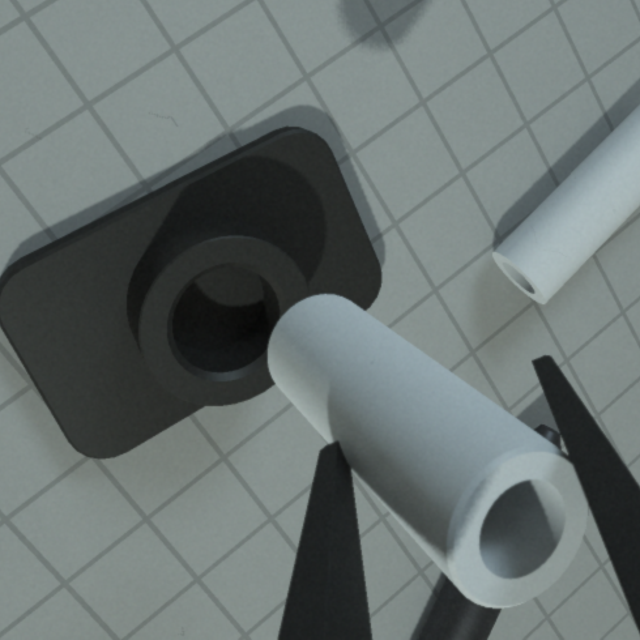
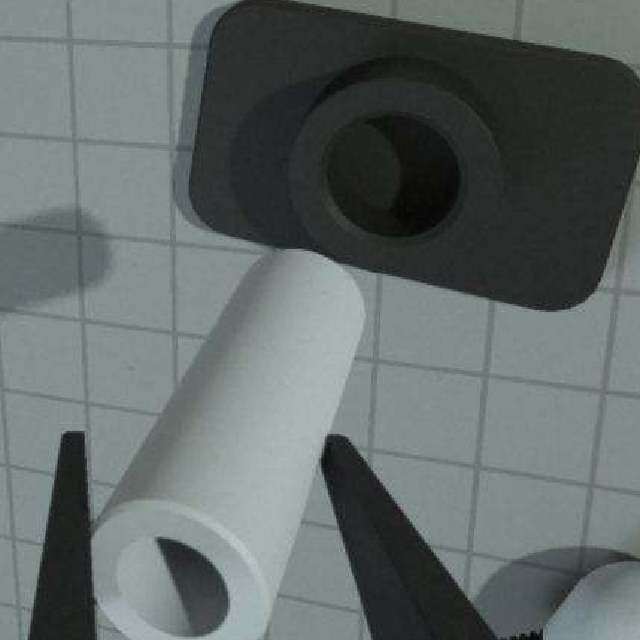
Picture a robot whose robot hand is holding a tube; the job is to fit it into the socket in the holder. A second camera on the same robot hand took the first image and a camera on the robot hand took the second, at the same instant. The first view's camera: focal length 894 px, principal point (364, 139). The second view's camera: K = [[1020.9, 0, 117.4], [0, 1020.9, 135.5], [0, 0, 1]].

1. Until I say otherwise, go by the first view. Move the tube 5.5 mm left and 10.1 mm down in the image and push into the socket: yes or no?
No. Swing the tube's rear end 2 degrees left, pivoting on its tip. Then make that move, and guide it straight in.
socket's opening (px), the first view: (229, 322)
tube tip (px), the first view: (320, 348)
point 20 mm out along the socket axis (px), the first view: (253, 356)
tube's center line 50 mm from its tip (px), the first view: (468, 480)
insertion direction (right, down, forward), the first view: [-0.39, -0.15, 0.91]
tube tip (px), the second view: (299, 308)
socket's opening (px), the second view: (391, 180)
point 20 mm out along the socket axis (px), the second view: (382, 220)
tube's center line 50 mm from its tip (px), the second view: (206, 512)
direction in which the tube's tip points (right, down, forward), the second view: [0.36, -0.30, 0.88]
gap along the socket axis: 44.1 mm
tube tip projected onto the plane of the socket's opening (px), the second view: (336, 204)
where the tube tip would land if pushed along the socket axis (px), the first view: (252, 275)
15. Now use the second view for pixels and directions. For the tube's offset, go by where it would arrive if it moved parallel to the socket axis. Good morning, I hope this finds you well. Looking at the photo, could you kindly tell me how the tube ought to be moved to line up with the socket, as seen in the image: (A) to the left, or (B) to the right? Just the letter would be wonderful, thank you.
B
